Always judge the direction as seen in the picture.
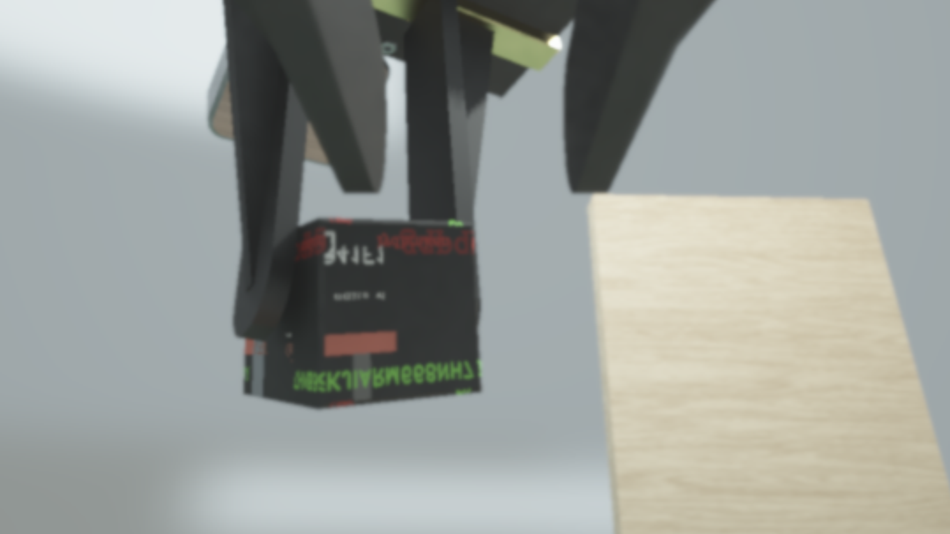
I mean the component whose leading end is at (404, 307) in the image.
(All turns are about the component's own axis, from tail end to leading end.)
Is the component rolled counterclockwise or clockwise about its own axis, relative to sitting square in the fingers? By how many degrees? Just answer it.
counterclockwise, 12 degrees
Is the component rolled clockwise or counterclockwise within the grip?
counterclockwise
